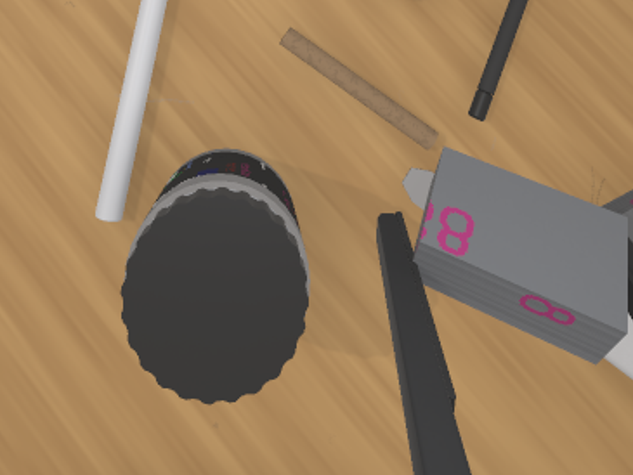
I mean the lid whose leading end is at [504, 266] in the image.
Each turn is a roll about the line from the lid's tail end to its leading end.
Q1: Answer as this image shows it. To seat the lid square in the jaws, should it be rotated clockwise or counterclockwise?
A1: counterclockwise

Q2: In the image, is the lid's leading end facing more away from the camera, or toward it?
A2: away
